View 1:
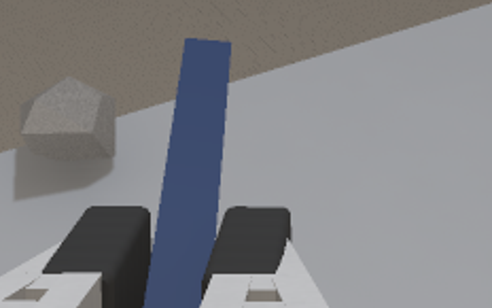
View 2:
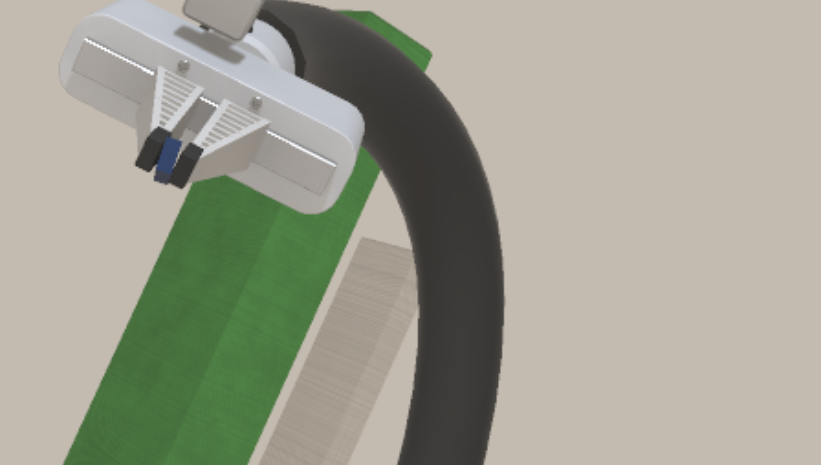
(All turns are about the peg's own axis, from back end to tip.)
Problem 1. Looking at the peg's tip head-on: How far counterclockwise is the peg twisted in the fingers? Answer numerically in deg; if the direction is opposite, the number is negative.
8

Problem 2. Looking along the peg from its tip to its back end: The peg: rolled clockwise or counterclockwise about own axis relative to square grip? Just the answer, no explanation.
counterclockwise

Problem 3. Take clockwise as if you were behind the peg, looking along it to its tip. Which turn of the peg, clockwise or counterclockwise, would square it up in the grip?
counterclockwise

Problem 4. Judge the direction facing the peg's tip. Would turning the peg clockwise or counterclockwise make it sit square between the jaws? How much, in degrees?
clockwise, 8 degrees
